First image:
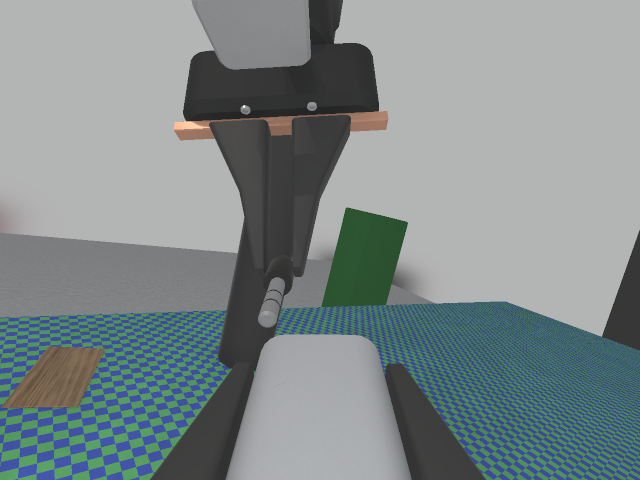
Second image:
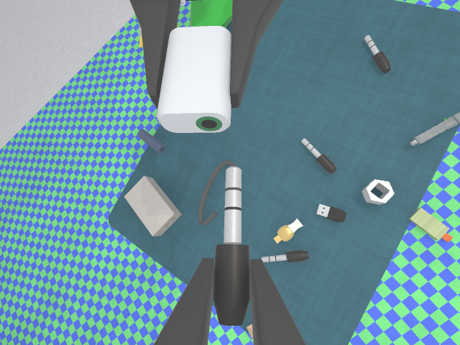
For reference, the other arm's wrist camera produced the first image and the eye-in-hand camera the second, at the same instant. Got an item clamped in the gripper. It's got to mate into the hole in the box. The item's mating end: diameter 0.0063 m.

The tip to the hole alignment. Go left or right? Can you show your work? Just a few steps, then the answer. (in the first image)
Tip at (266, 320), hole at (295, 362)
Gap along the axis ≈ 21.2 mm
Pushed straight in, it lands at (255, 361)
Its miss has a component of 40.1 px left
Scale that way ≈ 3.64 px/mm
Offset = 40.1 / 3.64 = 11.0 mm
=> right
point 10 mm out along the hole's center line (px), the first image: (298, 341)
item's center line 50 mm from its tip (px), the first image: (282, 266)
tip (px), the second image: (233, 168)
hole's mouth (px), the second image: (209, 124)
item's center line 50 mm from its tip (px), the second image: (231, 309)
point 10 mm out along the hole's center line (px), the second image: (207, 144)
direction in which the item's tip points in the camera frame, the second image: [0.02, -0.93, 0.37]
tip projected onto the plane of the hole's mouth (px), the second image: (234, 123)
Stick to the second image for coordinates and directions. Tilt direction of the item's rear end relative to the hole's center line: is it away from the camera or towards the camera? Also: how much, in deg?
0 deg
